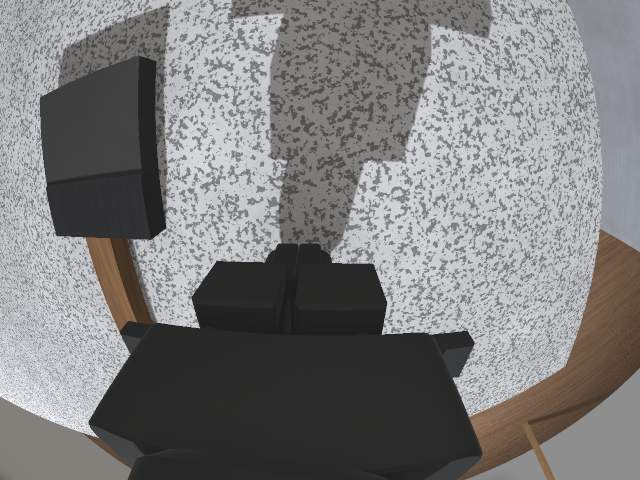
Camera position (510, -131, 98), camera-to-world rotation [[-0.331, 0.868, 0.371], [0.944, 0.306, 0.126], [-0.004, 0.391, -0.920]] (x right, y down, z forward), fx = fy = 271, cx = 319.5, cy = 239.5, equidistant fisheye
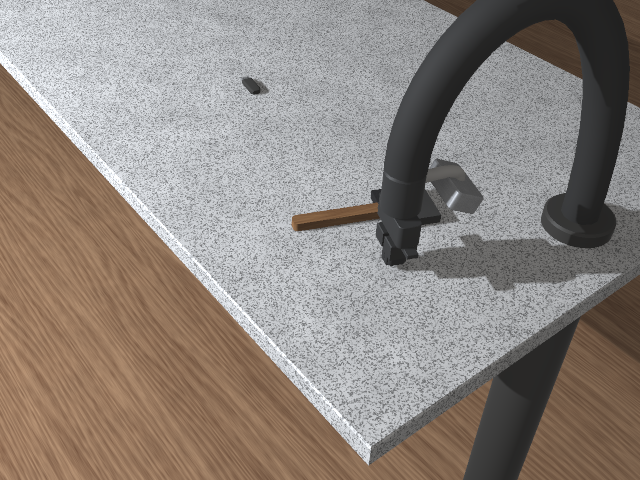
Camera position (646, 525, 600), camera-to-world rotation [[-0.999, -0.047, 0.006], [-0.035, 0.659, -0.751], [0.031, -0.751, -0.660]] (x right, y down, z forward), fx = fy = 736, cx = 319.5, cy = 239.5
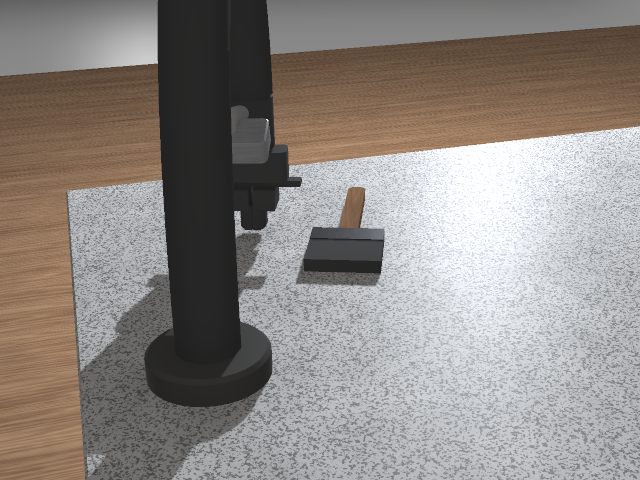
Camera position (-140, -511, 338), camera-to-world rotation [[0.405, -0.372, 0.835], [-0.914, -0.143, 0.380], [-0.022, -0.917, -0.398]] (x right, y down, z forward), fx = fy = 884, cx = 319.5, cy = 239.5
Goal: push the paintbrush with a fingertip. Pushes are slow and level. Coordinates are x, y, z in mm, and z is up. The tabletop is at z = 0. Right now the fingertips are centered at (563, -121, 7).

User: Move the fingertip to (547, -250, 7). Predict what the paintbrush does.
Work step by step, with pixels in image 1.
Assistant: The push goes from (299, 273) to (59, 156).
In image 1, it goes mostly left.
The center of mass is at (102, 224).
The push's line passes above the center of mass.
Pushing left, above the center of mass, turns it counterclockwise.
Answer: It slides, and turns counterclockwise by about 35° (seen from above).
